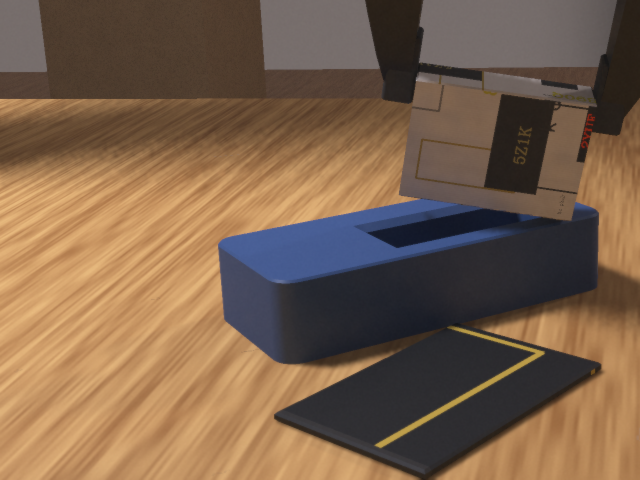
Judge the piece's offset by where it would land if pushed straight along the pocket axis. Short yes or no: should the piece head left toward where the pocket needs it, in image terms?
Yes
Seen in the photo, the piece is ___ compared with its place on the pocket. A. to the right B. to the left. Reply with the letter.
A
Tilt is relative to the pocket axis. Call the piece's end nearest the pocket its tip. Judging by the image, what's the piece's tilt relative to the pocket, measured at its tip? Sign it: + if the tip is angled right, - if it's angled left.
-10°
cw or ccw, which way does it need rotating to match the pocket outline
ccw
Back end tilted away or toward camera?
toward
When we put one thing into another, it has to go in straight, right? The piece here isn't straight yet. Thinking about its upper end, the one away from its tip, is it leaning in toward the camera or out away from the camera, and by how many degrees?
In toward the camera, 8 degrees.
